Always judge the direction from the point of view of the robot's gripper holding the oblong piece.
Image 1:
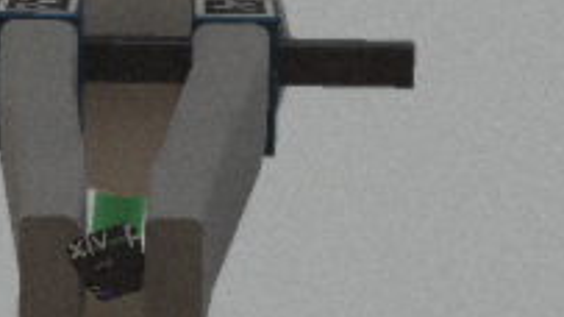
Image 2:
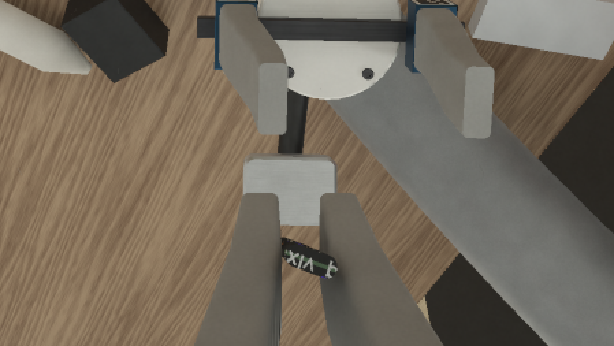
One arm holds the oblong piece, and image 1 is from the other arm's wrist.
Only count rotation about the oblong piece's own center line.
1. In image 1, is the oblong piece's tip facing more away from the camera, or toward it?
toward

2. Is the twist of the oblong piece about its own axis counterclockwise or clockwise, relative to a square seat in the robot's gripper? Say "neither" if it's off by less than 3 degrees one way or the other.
clockwise

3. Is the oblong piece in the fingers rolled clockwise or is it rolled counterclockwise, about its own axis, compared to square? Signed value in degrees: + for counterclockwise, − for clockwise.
-20
